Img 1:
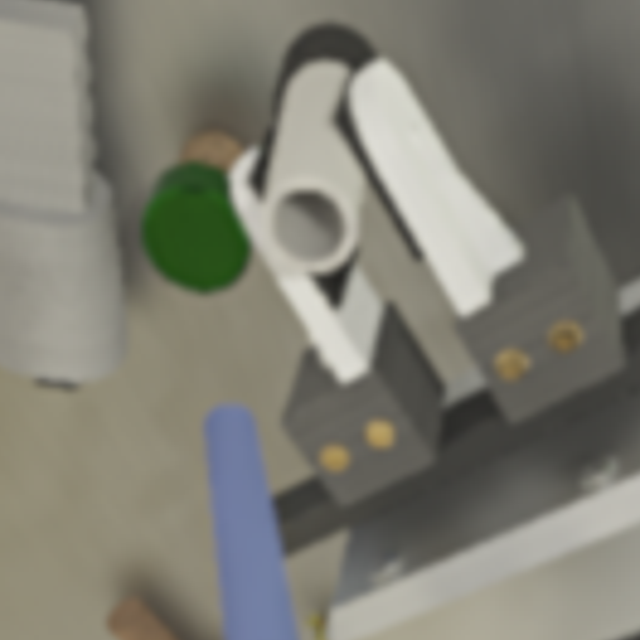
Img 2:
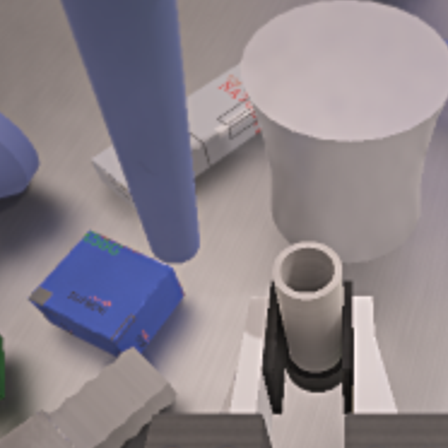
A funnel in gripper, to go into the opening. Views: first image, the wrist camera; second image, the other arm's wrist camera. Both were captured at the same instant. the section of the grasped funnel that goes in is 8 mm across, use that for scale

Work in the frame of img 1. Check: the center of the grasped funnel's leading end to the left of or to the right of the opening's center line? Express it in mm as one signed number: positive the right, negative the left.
-4.9

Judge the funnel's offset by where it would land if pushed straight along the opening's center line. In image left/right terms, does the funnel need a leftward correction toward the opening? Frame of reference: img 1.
No

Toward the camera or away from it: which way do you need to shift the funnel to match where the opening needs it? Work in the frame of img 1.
Toward

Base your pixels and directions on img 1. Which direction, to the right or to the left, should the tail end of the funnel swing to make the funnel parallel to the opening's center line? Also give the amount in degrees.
13 degrees left

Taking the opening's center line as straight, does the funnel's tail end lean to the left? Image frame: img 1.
no
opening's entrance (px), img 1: [308, 226]
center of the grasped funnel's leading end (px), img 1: [229, 425]
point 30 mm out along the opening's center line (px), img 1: [282, 382]
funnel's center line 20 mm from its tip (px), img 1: [246, 539]
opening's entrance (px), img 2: [307, 269]
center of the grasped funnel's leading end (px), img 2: [175, 242]
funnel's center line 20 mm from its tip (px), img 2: [152, 142]
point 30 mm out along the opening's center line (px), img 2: [290, 125]
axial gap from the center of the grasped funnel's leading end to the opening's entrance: 17.6 mm
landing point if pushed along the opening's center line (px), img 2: [205, 310]
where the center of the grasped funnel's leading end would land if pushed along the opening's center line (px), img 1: [247, 339]

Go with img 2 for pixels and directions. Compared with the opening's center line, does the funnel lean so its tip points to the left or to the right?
left
